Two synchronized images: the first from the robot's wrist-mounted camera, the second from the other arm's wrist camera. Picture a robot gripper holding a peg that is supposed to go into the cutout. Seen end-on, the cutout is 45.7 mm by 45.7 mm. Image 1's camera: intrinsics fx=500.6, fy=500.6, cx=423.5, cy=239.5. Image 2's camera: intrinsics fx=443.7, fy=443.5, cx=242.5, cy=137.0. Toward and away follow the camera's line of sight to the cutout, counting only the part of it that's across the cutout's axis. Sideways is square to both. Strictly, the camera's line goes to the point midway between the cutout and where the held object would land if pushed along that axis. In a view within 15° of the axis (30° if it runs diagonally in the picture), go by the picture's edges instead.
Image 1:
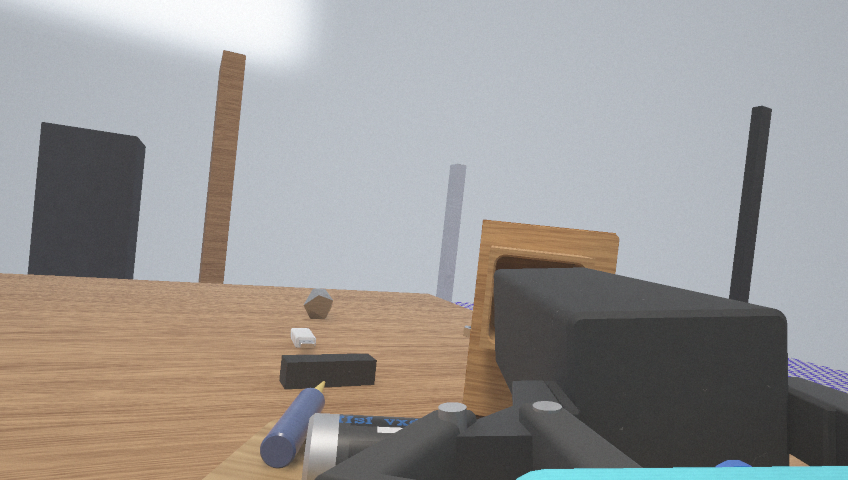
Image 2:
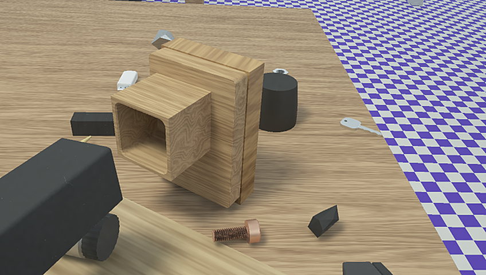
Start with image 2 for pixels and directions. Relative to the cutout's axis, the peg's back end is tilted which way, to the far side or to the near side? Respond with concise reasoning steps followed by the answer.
Leading end at [93, 168]
50 mm back along its center line: [33, 215]
If it were straight, that would be at [25, 211]
The difference has a component of 3.8 px to the near side
At about 0.7 px/mm, that's 3.8 / 0.7 = 5.4 mm
Its back end leans asin(5.4 / 50) = 6° that way, so its leading end points to the far side
Answer: near side
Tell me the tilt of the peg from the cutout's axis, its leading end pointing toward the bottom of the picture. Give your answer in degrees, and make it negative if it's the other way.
-5
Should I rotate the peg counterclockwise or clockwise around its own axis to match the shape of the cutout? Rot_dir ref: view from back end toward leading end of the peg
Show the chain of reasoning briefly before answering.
Across its leading end, its midline runs from [86, 142] to [99, 192]
Matched to the cutout, that would run from [89, 143] to [96, 191]
So it's rolled about 7° counterclockwise
Answer: clockwise
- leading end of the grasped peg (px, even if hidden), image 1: [542, 316]
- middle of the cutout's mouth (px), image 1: [536, 304]
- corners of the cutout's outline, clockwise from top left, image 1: [496, 255], [586, 265], [576, 353], [487, 341]
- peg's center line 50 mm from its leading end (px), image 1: [574, 340]
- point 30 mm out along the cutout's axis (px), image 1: [539, 312]
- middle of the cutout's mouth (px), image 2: [141, 138]
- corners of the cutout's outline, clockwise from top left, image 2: [115, 102], [164, 121], [166, 175], [121, 153]
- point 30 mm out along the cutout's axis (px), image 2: [110, 158]
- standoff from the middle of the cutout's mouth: 45.2 mm
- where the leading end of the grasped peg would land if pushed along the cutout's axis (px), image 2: [141, 138]
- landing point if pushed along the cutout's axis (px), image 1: [536, 302]
